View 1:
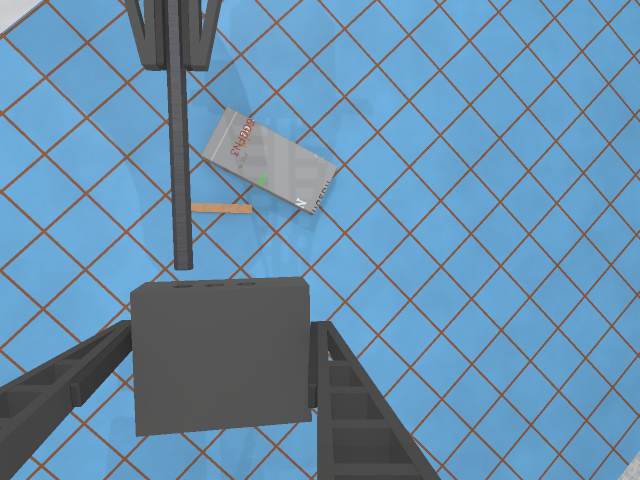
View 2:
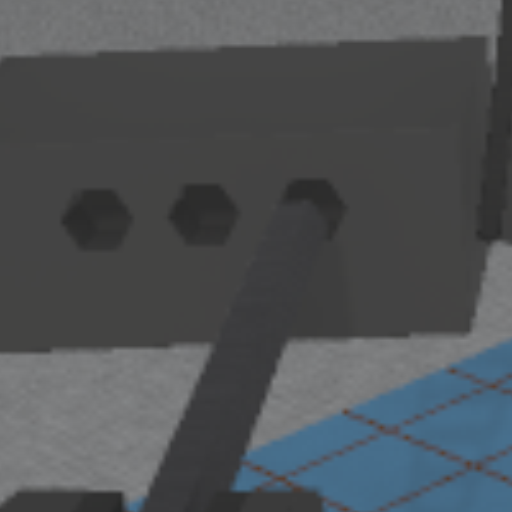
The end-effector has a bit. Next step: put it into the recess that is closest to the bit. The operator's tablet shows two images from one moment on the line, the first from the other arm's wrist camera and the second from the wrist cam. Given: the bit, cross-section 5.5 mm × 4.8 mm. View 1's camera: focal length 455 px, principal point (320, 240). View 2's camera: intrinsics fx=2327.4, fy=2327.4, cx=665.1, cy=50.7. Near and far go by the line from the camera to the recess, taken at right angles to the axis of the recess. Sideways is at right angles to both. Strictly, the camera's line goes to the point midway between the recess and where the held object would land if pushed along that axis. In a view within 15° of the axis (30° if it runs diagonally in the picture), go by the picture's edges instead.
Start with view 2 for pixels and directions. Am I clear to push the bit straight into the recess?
No. Tilt the bit's tail end 2° nearer to the camera, pivoting on its tip. Then slide it straight in.
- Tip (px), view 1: (183, 269)
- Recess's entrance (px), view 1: (182, 286)
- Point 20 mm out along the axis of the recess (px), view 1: (180, 219)
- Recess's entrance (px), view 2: (310, 210)
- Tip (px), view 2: (297, 226)
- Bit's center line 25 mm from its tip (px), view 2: (254, 332)
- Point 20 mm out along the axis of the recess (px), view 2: (276, 277)
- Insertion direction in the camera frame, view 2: [-0.01, -0.20, 0.98]
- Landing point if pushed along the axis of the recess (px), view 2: (305, 211)
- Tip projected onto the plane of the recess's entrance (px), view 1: (184, 286)
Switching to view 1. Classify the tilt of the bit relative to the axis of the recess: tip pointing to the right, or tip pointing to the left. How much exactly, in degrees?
0°
